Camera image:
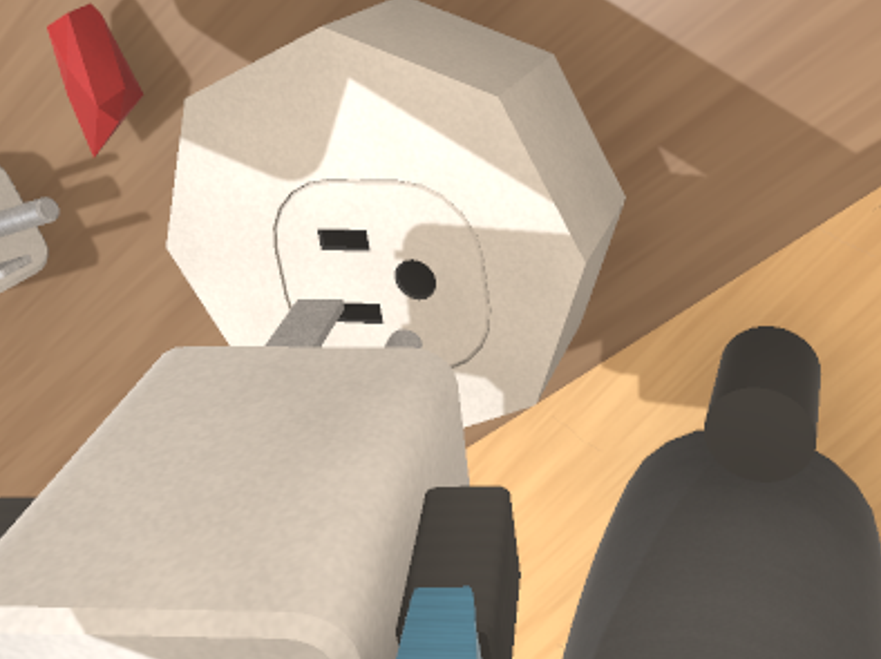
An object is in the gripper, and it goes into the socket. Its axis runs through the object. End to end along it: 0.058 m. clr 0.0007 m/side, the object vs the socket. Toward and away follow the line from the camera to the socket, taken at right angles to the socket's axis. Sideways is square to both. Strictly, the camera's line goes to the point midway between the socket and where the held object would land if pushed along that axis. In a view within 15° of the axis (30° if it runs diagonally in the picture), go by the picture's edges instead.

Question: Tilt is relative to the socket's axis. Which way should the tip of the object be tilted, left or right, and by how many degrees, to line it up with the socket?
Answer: Right, 9 degrees
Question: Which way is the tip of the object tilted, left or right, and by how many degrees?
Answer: Left, 9 degrees
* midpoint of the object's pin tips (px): (365, 341)
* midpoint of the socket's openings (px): (380, 278)
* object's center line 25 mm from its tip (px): (299, 462)
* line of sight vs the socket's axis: 39 degrees
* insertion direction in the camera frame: [0.22, -0.36, 0.91]
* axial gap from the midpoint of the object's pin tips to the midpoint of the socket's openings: 14.6 mm
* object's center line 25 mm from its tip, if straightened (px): (261, 451)
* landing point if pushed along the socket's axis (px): (410, 293)
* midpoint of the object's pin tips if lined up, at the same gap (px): (332, 325)
